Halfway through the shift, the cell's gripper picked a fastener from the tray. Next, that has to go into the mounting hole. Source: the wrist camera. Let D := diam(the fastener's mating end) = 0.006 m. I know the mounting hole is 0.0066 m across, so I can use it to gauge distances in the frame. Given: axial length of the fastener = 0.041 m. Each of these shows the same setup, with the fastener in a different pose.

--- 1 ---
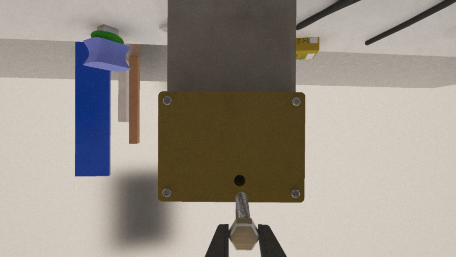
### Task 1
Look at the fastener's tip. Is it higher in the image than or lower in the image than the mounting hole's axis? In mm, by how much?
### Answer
3.7 mm lower
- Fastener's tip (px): (241, 197)

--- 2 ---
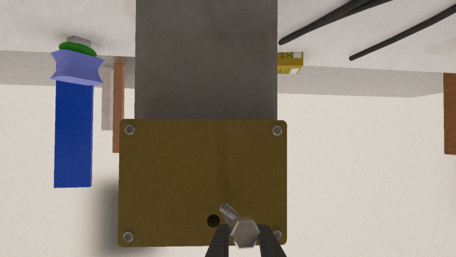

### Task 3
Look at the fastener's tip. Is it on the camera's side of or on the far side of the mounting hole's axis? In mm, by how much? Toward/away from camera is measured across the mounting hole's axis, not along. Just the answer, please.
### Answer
6.7 mm to the camera's side
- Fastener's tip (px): (225, 209)

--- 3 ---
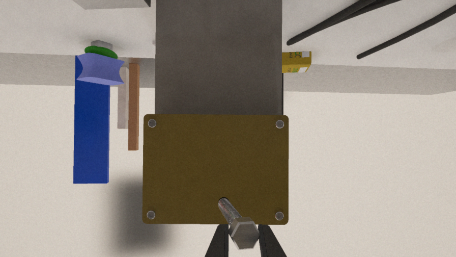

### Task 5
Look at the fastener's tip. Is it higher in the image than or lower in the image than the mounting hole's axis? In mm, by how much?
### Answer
5.8 mm higher
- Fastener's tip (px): (223, 203)

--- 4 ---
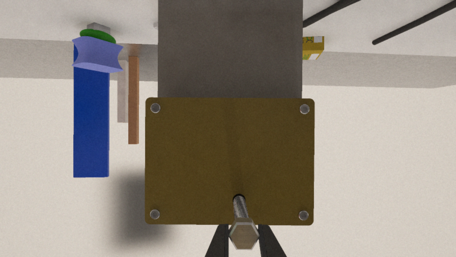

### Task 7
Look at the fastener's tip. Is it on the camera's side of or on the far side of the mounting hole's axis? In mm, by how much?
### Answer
0.0 mm
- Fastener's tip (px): (239, 201)

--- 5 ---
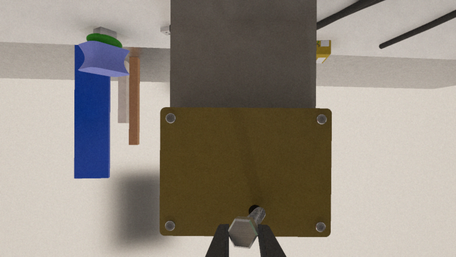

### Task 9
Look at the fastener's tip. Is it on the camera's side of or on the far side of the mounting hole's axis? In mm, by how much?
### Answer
0.7 mm to the far side
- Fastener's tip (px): (259, 213)

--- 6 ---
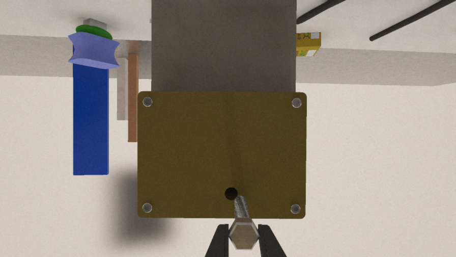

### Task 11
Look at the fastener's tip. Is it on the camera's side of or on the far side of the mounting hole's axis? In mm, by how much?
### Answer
3.4 mm to the far side
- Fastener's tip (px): (240, 201)
